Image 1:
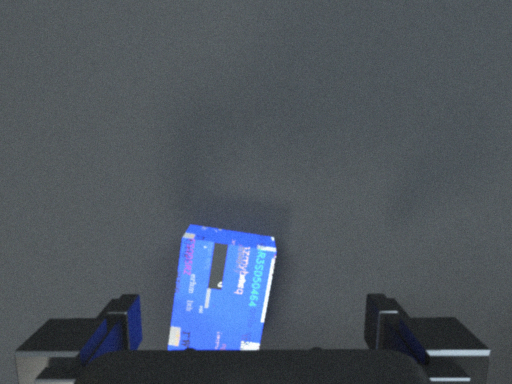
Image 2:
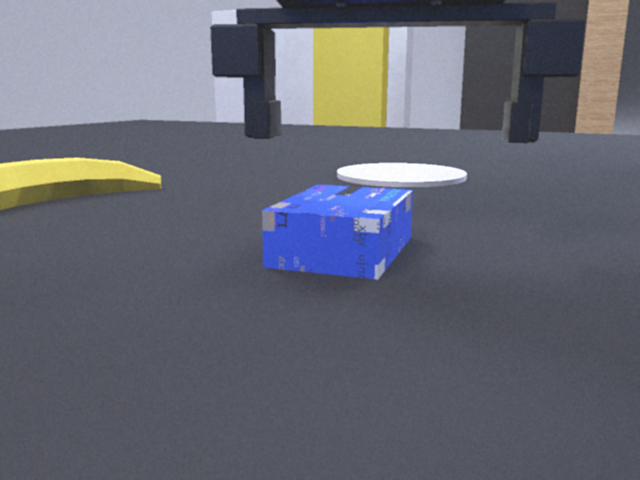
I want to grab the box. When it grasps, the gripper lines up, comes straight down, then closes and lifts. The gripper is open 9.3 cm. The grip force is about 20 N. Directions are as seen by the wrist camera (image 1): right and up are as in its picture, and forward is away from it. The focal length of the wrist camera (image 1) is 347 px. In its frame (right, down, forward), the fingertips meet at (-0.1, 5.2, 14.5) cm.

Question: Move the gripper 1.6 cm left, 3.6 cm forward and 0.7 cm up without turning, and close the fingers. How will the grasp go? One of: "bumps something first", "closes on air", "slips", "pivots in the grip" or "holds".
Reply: holds
